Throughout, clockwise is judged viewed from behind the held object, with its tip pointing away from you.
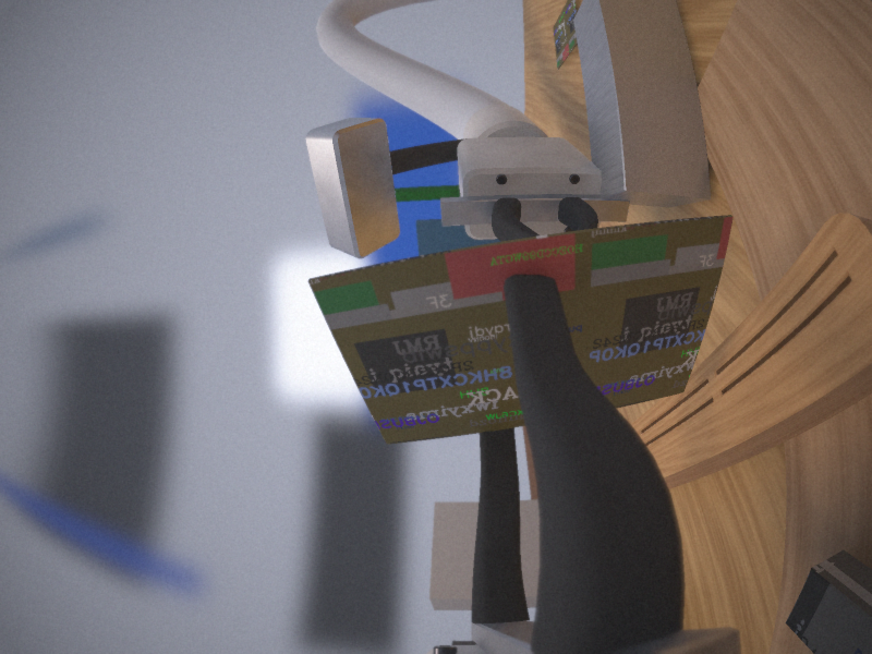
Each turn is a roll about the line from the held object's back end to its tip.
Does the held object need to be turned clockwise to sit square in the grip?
yes
